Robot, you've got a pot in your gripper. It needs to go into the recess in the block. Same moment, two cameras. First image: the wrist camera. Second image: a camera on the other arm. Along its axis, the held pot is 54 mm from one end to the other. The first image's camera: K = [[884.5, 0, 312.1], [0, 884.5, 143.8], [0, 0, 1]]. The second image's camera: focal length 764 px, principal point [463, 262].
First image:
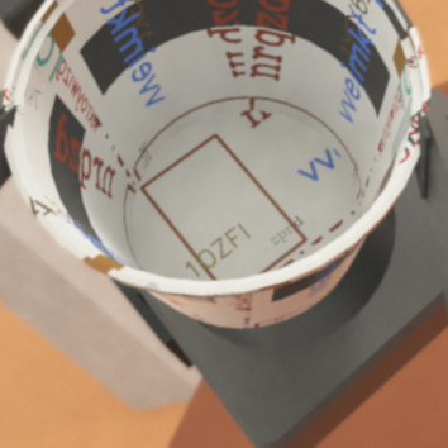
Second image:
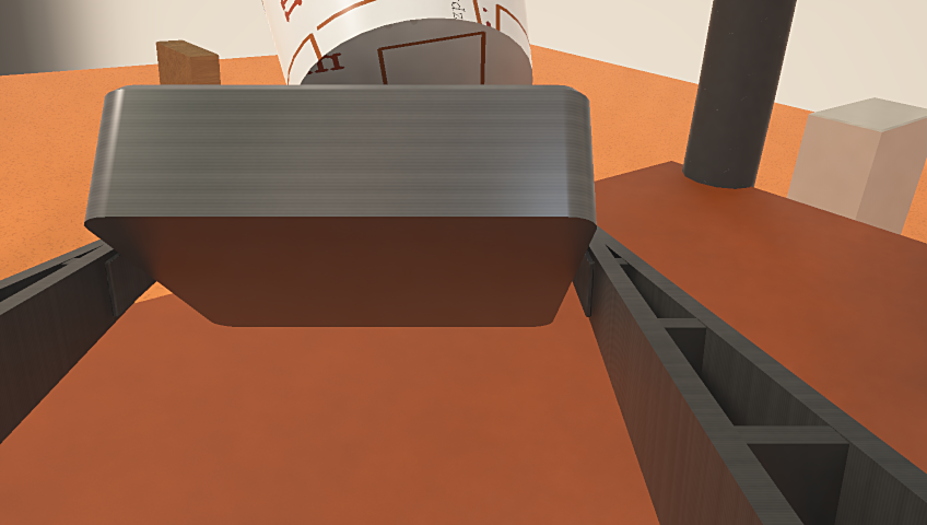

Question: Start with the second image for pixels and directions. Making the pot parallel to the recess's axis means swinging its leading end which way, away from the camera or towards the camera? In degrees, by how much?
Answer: away, 6°
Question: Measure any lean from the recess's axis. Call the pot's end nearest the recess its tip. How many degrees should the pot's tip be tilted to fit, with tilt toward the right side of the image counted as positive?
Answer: -10°
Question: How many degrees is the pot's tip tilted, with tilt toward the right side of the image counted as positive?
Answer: 10°
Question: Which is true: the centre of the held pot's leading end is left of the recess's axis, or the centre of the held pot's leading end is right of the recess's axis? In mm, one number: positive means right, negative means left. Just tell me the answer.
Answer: 2.5
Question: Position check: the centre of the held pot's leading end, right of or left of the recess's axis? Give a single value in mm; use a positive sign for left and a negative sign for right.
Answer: -2.5
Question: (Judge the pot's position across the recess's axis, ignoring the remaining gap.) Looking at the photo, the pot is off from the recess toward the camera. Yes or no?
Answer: Yes
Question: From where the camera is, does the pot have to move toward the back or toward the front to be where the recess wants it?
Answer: back
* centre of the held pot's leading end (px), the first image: [245, 211]
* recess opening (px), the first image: [277, 229]
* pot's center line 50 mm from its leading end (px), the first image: [218, 98]
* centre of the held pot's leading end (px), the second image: [416, 101]
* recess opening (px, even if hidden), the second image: [402, 172]
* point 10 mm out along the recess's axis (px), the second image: [403, 128]
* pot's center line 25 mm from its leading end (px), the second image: [397, 7]
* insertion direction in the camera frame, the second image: [0.00, 0.95, -0.31]
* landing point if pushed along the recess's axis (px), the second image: [414, 169]
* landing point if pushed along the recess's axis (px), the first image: [264, 232]
